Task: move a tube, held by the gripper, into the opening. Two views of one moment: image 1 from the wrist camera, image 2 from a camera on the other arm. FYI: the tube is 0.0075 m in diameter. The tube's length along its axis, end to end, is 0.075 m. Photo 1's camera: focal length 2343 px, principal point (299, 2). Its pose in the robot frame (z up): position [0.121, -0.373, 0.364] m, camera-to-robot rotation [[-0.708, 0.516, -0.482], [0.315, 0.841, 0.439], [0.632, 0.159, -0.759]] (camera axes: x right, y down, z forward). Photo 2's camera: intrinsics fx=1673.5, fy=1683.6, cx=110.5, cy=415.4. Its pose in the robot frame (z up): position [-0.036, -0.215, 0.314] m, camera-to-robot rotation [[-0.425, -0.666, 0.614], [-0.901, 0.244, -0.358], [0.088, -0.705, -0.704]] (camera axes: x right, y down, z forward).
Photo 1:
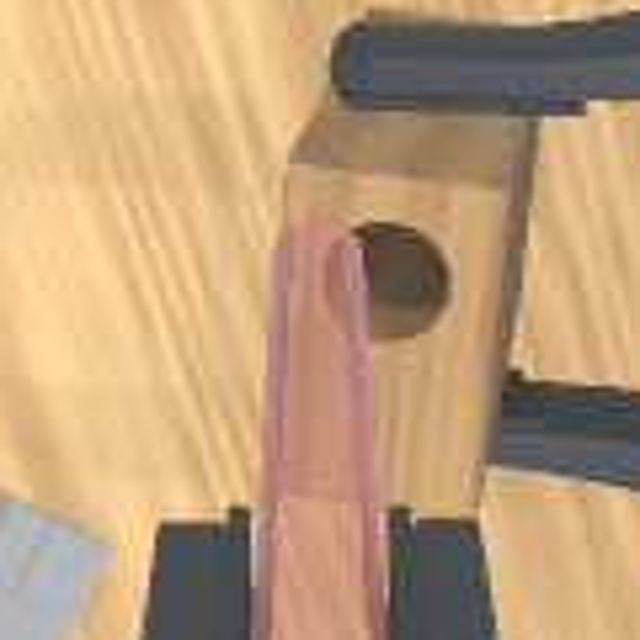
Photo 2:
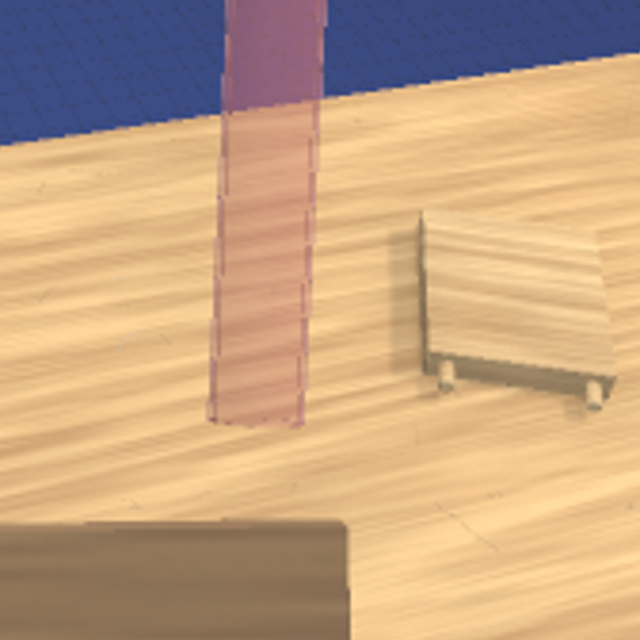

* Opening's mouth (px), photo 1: (386, 282)
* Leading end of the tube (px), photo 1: (316, 258)
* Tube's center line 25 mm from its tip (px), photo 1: (317, 371)
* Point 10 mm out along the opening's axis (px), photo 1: (370, 328)
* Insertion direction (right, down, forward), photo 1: [0.17, -0.26, 0.95]
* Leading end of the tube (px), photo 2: (255, 422)
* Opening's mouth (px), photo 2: (203, 520)
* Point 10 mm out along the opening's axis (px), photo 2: (201, 385)
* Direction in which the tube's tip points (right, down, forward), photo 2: [-0.04, 0.99, 0.09]
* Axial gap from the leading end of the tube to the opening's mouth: 7.5 mm
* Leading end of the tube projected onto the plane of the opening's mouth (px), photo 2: (257, 519)
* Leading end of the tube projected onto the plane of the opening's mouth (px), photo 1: (330, 226)

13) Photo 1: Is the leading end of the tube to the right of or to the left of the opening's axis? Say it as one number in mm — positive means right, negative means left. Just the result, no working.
-6.1

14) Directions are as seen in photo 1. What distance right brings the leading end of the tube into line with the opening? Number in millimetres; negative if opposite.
6.1

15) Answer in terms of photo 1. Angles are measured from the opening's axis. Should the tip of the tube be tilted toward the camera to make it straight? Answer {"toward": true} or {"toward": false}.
{"toward": true}

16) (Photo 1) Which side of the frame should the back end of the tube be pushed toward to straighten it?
Left

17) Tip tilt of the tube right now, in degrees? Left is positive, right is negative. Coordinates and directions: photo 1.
+8°

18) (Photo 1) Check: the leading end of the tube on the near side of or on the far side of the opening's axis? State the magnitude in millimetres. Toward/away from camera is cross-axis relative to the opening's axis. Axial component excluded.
2.9 mm to the near side

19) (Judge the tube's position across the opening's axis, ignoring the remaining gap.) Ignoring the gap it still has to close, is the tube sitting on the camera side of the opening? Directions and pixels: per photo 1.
Yes

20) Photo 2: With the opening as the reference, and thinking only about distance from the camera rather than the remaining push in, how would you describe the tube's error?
Further from the camera than the target
